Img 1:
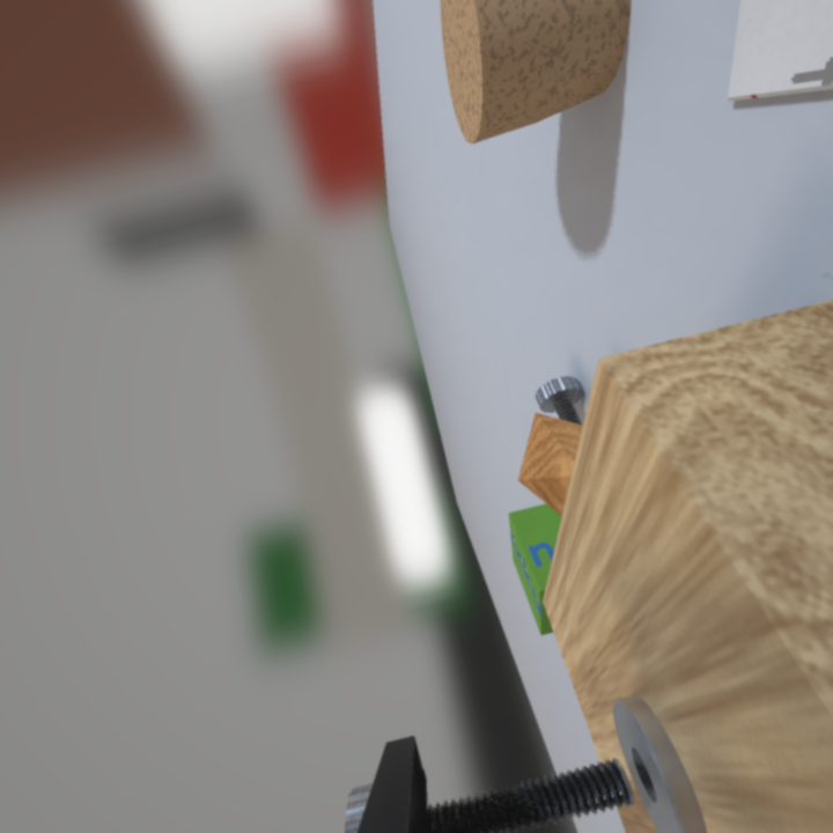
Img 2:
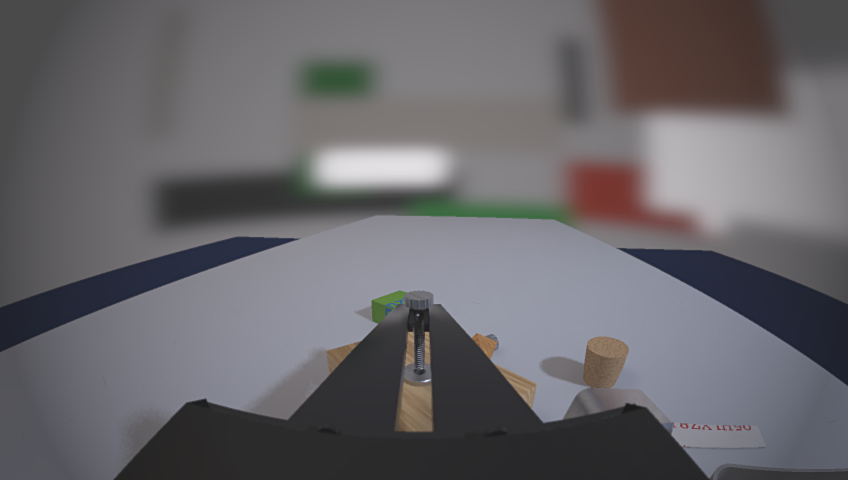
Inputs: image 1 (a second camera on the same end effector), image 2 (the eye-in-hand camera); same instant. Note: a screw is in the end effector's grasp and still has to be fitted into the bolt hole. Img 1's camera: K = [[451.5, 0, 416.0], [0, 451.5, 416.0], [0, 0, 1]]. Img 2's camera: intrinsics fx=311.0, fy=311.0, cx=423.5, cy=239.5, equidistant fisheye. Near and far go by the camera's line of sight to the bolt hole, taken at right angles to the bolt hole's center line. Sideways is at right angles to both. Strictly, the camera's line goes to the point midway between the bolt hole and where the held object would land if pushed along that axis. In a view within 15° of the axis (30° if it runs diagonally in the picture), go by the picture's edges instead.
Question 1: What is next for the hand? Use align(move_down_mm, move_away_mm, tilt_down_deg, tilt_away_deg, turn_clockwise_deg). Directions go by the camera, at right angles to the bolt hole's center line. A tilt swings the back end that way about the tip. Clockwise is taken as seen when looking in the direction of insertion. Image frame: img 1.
align(-0.2, 0.1, 0, 0, 0)
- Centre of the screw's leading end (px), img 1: (624, 780)
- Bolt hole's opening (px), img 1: (643, 774)
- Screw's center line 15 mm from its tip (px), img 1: (530, 804)
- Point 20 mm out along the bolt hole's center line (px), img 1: (517, 805)
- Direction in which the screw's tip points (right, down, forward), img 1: [0.97, -0.24, 0.00]
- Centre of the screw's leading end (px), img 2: (419, 366)
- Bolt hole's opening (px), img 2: (419, 371)
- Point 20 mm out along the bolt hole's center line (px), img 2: (419, 340)
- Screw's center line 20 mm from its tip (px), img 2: (419, 335)
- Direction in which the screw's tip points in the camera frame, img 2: [0.00, 0.99, 0.17]
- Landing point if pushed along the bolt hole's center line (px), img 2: (419, 371)
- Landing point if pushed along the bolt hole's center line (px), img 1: (644, 775)
